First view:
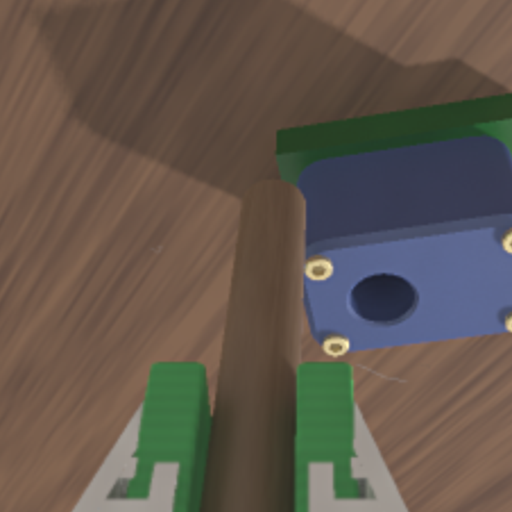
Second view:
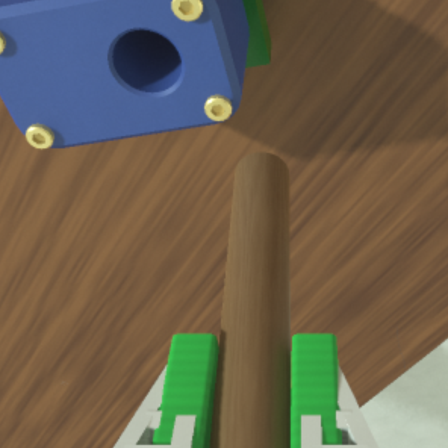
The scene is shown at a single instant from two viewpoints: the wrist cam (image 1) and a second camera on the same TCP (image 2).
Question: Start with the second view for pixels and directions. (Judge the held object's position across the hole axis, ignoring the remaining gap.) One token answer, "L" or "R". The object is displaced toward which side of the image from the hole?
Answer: R
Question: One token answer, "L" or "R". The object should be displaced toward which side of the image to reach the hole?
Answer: L
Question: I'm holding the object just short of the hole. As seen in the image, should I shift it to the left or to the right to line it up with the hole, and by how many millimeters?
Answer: To the left, 30 mm
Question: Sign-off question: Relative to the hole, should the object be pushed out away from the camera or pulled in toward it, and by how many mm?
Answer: In toward the camera, 21 mm
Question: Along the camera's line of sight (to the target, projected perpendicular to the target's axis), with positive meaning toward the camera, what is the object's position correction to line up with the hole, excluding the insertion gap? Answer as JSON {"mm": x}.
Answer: {"mm": 21}
